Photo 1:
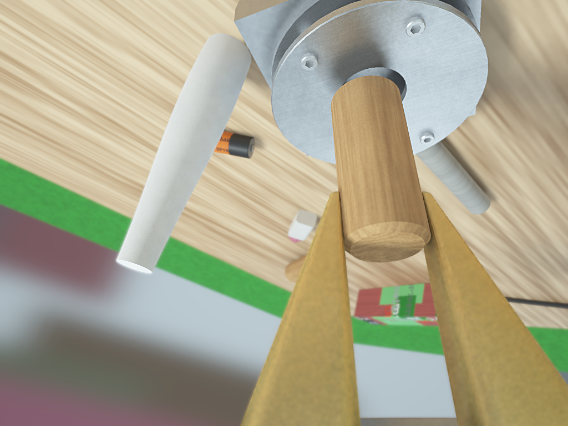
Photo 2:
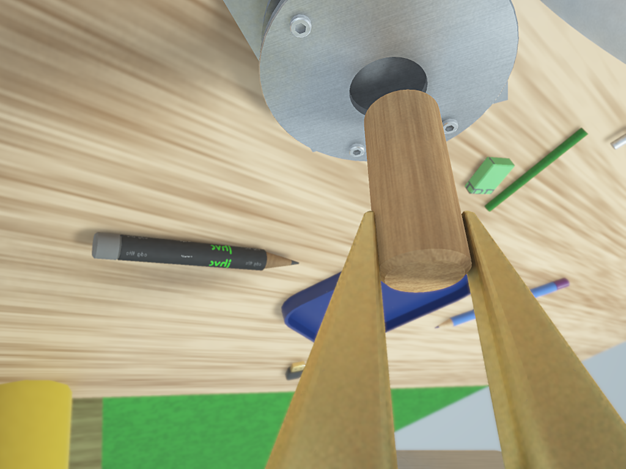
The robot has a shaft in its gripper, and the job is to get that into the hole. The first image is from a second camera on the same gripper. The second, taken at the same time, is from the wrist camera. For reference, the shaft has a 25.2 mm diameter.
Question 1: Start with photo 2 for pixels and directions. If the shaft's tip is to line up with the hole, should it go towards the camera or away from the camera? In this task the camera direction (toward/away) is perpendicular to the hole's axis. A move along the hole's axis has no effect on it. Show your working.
Photo 2: tip at (400, 115), hole at (387, 90)
Photo 1: tip at (364, 99), hole at (371, 95)
Let g be the gap along the axis, d the offset away from photo 2's camera, and s the offset to the right in photo 2
s ≈ 3.0 mm
In photo 2 it looks 8.7 mm out along the axis: 0.67 g + 0.74 d - 0.01 s = 8.7
In photo 1 it looks 0.8 mm out along the axis: 0.7 g - 0.72 d - 0.03 s = 0.8
Solving: g = 6.9 mm, d = 5.5 mm
Answer: towards
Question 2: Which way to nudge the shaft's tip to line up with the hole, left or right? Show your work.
Tip at (400, 115), hole at (387, 90)
Gap along the axis ≈ 7.0 mm
Pushed straight in, it lands at (398, 100)
Its miss has a component of 9.0 px right
Scale that way ≈ 2.98 px/mm
Offset = 9.0 / 2.98 = 3.0 mm
Answer: left
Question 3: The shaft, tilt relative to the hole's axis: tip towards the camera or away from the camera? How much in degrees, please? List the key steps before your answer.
Tip at (400, 115)
50 mm back along its center line: (419, 242)
If it were straight, that would be at (419, 242)
The difference has a component of 0.0 px towards the camera
At about 1.67 px/mm, that's 0.0 / 1.67 = 0.0 mm
Its back end leans asin(0.0 / 50) = 0° that way
Answer: 0°
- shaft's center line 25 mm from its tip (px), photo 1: (372, 152)
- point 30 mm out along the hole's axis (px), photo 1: (381, 156)
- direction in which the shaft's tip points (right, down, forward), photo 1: [0.00, -0.87, 0.50]
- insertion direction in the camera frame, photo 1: [0.00, -0.87, 0.50]
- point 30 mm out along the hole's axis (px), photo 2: (396, 158)
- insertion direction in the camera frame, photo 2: [0.00, -0.87, 0.50]
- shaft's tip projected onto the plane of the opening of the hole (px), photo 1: (362, 86)
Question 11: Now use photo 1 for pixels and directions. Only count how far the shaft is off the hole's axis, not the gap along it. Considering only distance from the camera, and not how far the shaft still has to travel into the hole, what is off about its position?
It is too close to the camera
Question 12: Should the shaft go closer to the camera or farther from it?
Farther
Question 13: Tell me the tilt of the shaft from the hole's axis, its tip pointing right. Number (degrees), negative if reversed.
0
